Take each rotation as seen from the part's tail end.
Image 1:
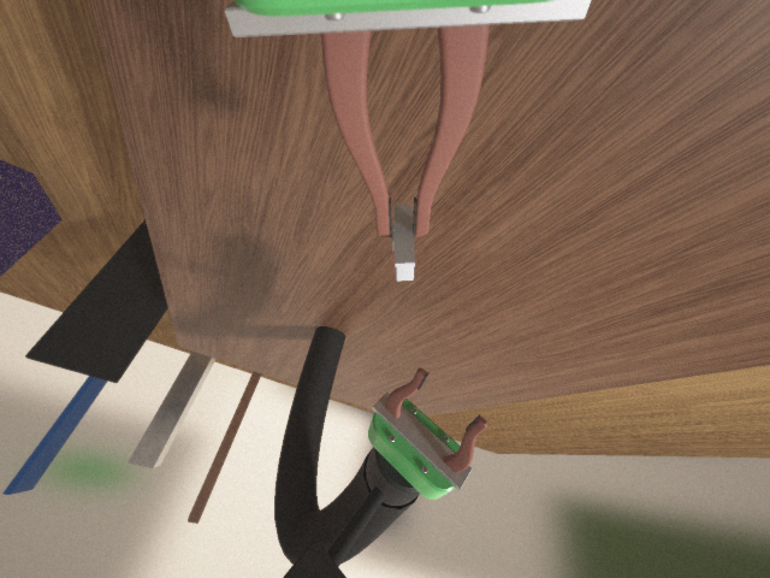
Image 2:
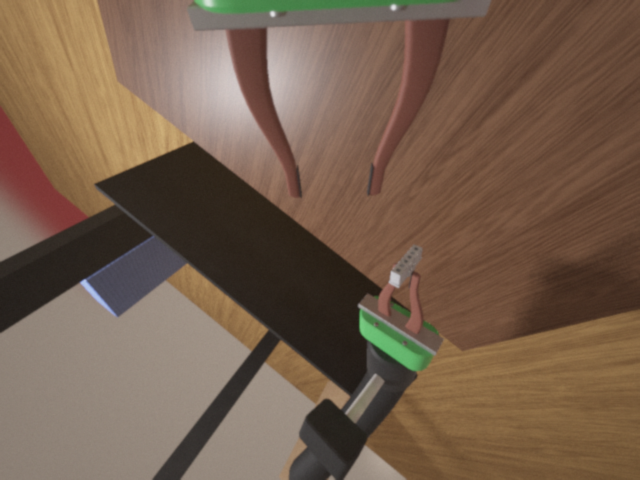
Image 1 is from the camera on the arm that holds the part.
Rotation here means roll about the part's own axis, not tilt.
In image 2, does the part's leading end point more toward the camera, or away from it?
toward

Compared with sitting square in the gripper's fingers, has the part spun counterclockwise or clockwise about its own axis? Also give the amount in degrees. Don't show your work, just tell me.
0°
